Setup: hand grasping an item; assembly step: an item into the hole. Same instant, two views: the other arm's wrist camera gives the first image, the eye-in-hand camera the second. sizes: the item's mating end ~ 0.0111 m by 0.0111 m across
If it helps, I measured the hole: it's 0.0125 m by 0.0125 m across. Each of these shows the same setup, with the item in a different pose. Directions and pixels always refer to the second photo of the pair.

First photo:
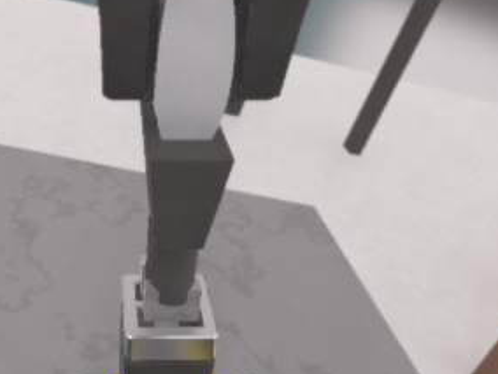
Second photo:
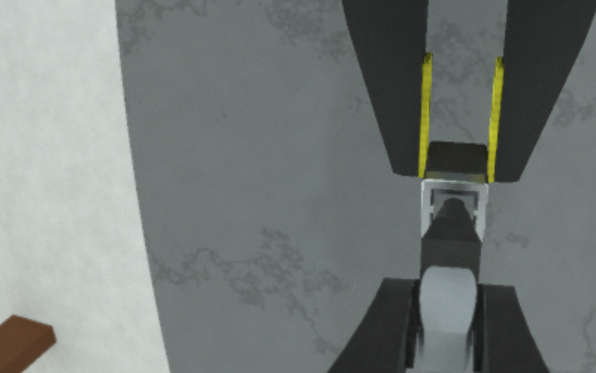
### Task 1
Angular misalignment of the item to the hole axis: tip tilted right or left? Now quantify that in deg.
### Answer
0°
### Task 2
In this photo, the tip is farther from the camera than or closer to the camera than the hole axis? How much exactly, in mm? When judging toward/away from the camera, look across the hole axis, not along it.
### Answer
0.0 mm
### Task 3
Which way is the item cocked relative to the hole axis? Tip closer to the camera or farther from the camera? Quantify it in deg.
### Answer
0°
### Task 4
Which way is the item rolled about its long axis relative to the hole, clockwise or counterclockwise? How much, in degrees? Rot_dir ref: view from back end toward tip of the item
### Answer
0°
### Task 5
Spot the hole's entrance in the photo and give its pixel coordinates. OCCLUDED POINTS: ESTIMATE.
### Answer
(453, 211)
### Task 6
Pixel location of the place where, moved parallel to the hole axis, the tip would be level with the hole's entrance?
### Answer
(453, 211)
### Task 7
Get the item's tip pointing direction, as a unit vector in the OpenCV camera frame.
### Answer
[0.01, -0.48, 0.88]

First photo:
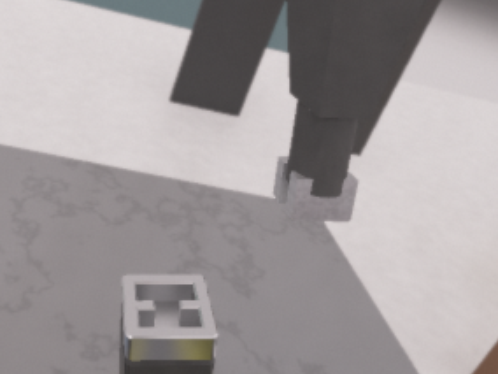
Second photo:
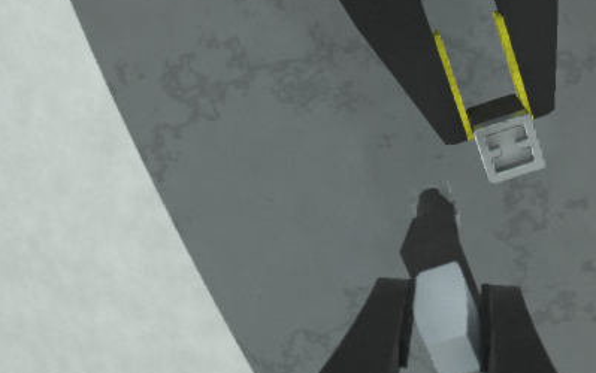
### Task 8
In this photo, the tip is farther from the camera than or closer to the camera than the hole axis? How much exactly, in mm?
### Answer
farther, 0.7 mm
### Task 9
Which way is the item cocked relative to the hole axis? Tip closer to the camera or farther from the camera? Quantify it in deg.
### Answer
closer, 9°
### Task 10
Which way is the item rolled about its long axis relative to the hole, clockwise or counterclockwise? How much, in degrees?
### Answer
counterclockwise, 1°
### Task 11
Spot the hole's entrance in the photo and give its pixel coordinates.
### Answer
(510, 149)
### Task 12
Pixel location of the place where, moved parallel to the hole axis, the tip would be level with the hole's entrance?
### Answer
(431, 174)
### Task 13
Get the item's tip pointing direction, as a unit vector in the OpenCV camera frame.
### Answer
[-0.09, -0.55, 0.83]

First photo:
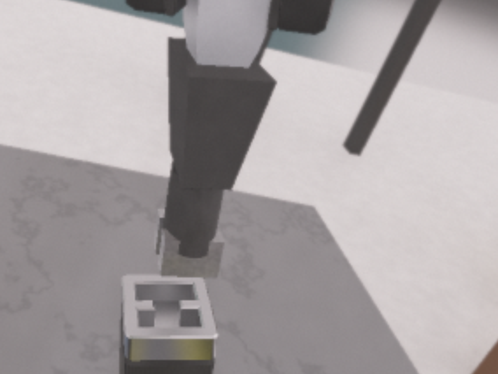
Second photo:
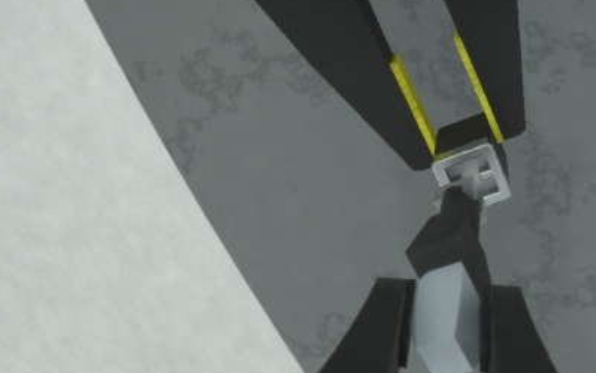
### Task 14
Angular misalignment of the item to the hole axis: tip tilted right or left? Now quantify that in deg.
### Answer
right, 2°
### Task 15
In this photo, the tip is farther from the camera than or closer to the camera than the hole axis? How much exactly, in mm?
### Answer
closer, 0.2 mm
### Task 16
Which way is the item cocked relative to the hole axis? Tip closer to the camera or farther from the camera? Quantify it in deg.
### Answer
closer, 6°
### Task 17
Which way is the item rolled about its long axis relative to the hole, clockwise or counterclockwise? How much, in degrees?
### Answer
counterclockwise, 1°
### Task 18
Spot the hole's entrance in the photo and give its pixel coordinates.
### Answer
(471, 181)
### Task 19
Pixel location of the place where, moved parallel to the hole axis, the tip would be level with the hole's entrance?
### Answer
(462, 180)
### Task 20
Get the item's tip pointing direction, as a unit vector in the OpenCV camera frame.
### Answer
[0.05, -0.56, 0.82]
